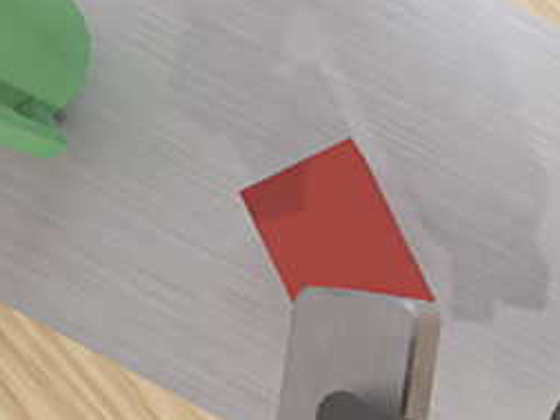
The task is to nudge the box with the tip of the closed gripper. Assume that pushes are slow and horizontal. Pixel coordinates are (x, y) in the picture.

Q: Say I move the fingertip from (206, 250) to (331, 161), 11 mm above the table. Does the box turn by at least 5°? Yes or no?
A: Yes
